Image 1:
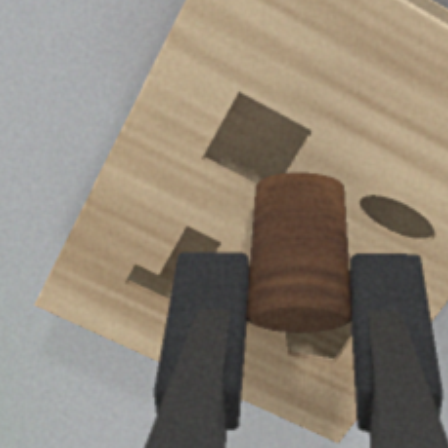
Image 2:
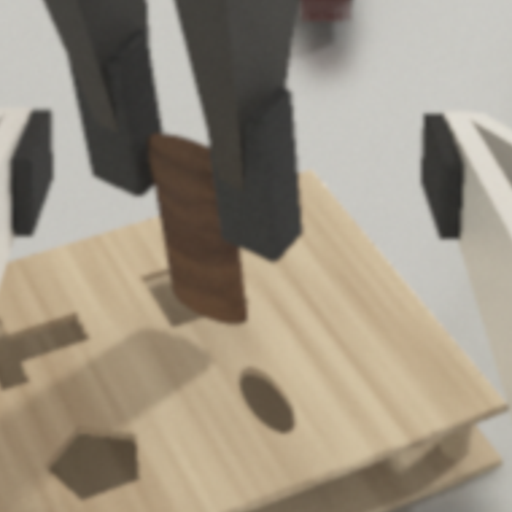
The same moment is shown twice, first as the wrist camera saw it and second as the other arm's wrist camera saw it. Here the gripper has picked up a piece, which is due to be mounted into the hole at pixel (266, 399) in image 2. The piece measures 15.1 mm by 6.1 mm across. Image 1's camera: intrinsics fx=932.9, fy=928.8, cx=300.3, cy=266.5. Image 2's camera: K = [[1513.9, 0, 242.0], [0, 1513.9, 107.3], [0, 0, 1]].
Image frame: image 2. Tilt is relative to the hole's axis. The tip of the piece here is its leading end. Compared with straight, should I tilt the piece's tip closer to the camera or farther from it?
Closer to the camera.

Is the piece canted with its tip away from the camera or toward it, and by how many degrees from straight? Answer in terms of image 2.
Tip away from the camera, 7°

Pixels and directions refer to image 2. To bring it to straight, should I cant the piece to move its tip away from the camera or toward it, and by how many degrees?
Tip toward the camera, 7°

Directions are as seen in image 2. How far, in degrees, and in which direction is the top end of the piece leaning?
4° to the left

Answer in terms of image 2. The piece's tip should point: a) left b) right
a

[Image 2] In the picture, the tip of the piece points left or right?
right

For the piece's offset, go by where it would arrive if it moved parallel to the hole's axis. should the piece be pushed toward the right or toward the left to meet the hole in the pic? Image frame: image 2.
toward the right

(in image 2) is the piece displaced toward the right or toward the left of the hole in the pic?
toward the left

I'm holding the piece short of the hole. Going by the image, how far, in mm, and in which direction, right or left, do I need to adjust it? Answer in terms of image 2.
8.6 mm, right

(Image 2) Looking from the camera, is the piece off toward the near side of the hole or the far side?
Far side

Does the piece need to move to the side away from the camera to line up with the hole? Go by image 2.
No

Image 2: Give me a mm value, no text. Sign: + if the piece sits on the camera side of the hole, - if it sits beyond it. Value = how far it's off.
-17.2

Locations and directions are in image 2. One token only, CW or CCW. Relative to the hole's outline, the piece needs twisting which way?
CW
